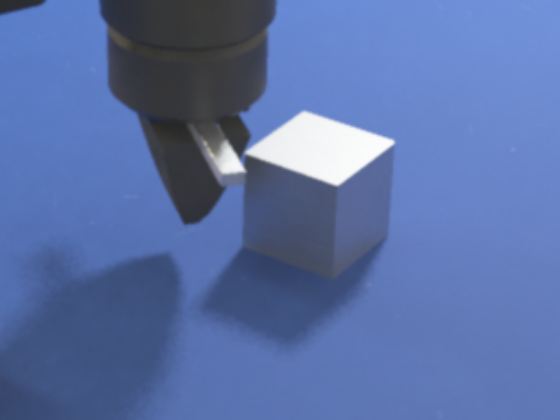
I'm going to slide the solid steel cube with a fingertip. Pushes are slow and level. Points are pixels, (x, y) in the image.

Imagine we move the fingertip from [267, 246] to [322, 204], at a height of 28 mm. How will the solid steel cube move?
It slides, and turns counterclockwise by about 10° (seen from above).
